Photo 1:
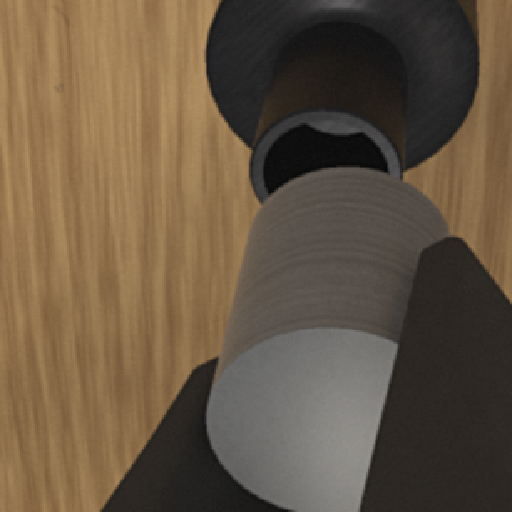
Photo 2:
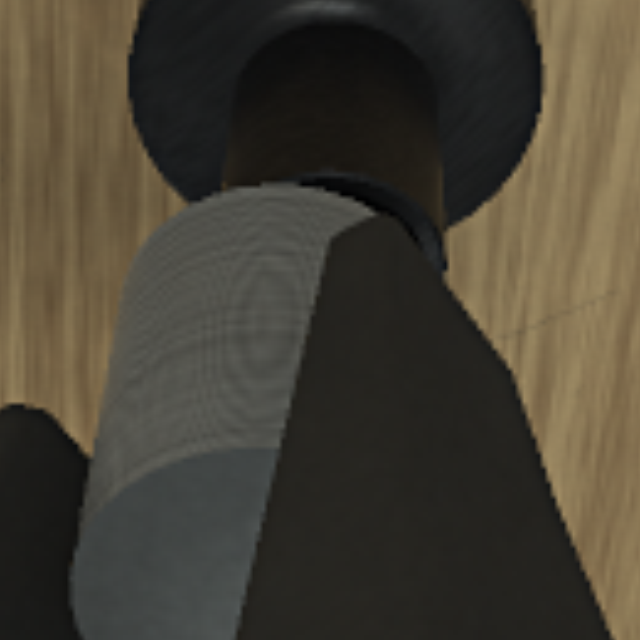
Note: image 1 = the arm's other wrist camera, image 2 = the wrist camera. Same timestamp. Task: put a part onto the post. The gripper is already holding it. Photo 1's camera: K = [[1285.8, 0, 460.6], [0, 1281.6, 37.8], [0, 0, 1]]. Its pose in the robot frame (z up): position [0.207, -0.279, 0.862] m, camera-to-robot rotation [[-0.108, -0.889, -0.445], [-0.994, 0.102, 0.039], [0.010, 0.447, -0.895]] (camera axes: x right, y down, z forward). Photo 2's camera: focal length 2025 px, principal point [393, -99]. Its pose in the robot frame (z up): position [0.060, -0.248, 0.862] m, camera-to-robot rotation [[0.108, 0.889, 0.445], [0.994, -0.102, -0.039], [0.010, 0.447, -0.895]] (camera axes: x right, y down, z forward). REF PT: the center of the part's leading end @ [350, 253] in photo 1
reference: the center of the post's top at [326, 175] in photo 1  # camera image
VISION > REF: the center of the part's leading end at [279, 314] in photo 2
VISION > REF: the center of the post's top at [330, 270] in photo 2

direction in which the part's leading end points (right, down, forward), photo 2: [-0.01, -0.45, 0.89]
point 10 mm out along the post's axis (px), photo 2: [327, 371]
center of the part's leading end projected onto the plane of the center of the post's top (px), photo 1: [356, 202]

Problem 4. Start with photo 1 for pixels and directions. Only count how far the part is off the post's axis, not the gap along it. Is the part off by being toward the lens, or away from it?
Away from the lens, 2.7 mm.

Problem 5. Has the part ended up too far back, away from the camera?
Yes

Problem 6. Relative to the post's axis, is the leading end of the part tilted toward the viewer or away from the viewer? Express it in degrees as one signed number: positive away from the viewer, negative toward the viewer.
0
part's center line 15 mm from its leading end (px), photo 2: [268, 489]
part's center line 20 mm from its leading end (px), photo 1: [334, 402]
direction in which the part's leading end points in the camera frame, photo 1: [-0.01, -0.45, 0.89]
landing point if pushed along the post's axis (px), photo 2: [285, 231]
